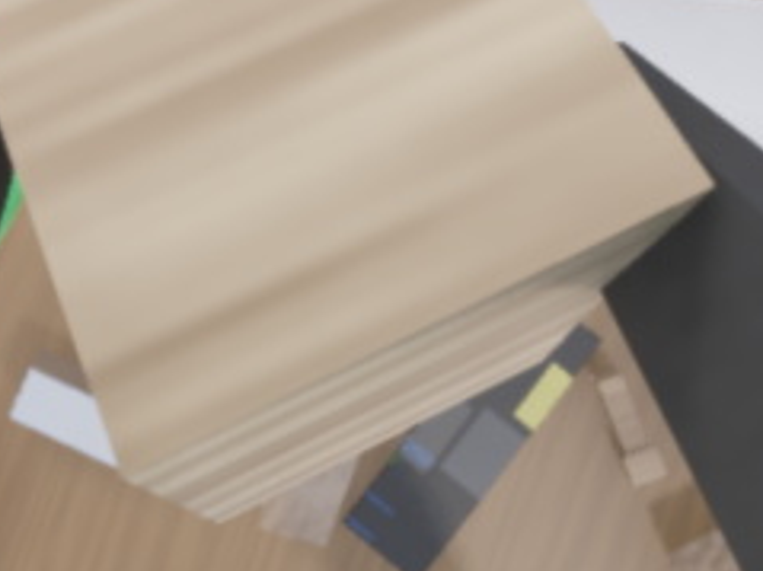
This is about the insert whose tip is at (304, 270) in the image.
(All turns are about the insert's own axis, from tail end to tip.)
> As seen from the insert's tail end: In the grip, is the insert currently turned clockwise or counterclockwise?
Counterclockwise

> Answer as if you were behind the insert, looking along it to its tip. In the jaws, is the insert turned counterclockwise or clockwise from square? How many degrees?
25 deg counterclockwise

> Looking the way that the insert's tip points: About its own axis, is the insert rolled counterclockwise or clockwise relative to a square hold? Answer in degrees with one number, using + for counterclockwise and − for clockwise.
25

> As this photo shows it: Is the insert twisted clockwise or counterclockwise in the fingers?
Counterclockwise
